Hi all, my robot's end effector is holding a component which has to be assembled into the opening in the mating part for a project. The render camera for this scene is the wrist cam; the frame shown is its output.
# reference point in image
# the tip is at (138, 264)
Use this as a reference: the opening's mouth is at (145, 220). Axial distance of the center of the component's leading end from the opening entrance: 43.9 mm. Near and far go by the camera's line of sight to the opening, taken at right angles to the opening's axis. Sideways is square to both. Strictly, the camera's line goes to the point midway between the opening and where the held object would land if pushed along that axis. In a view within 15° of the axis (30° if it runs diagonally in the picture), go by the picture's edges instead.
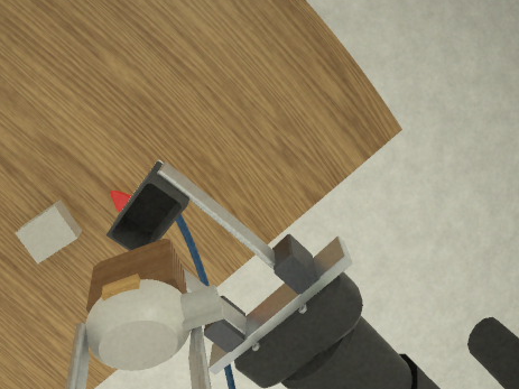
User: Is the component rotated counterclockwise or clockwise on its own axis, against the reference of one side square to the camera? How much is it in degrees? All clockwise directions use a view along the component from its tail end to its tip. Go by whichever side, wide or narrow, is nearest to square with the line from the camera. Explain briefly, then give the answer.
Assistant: Across its tip, its midline runs from (106, 276) to (172, 253)
Square to the camera, that would run from (103, 264) to (174, 265)
So it's rolled about 23° counterclockwise
=> Counterclockwise, 23 degrees
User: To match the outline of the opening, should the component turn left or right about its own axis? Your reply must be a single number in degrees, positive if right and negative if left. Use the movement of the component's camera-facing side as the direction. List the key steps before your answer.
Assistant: Across its tip, its midline runs from (106, 276) to (172, 253)
Matched to the opening, that would run from (120, 289) to (159, 238)
So it's rolled about 34° right
=> -34
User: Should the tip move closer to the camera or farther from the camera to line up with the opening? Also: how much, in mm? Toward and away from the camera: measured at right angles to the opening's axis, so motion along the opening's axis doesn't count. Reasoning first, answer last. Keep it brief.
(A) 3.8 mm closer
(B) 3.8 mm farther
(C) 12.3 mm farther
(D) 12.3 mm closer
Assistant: Tip at (138, 264), opening at (145, 220)
Gap along the axis ≈ 43.9 mm
Pushed straight in, it lands at (158, 218)
Its miss has a component of 7.2 px closer to the camera
Scale that way ≈ 1.92 px/mm
Offset = 7.2 / 1.92 = 3.8 mm
=> B
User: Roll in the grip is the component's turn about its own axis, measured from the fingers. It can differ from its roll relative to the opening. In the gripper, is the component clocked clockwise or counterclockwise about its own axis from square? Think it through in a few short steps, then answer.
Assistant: Across its tip, its midline runs from (106, 276) to (172, 253)
Square in the fingers, that would run from (103, 264) to (174, 264)
So it's rolled about 23° counterclockwise
=> Counterclockwise
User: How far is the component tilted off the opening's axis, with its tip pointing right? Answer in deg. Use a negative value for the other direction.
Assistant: -11
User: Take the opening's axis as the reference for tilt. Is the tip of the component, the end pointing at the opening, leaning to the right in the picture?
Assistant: No
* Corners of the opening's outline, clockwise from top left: (148, 181), (183, 205), (142, 257), (109, 235)
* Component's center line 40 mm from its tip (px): (138, 332)
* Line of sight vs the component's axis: 31 degrees
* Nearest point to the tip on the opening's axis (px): (123, 267)
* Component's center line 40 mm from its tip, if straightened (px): (112, 328)
